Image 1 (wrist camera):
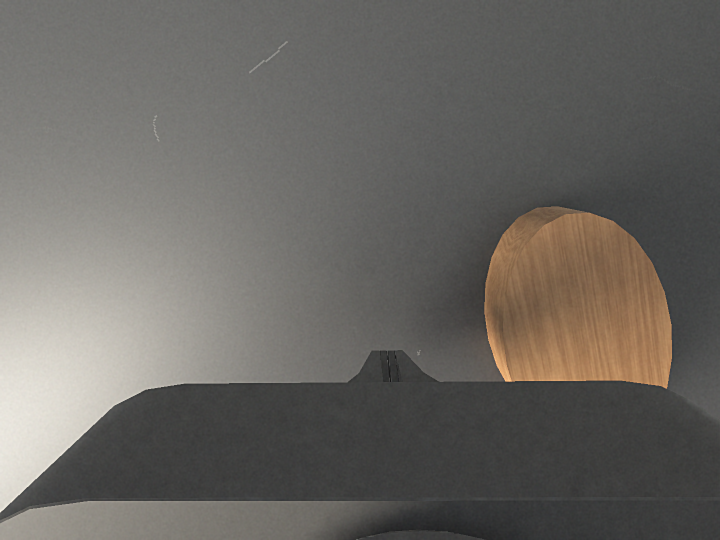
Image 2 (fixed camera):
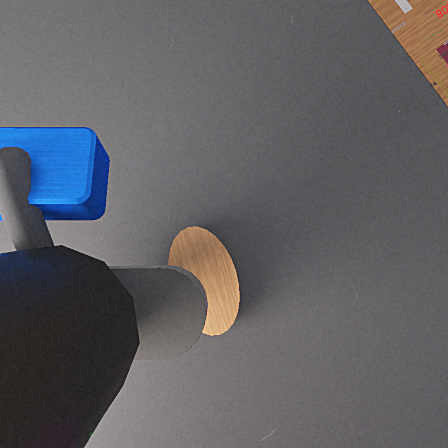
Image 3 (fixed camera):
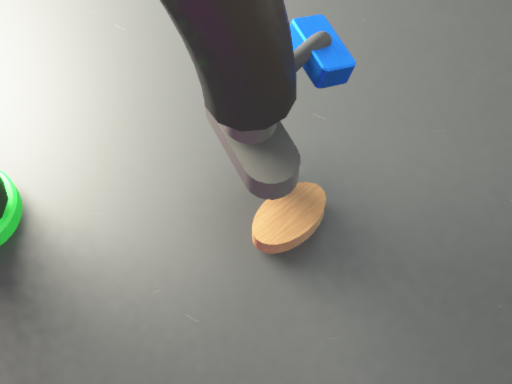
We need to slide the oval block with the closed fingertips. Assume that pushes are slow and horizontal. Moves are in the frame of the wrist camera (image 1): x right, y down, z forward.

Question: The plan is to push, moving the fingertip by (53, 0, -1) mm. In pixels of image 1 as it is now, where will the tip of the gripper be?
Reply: (554, 371)

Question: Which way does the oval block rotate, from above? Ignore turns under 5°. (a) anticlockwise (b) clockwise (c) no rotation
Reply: a

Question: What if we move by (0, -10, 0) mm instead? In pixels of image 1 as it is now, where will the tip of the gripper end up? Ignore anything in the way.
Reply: (387, 338)
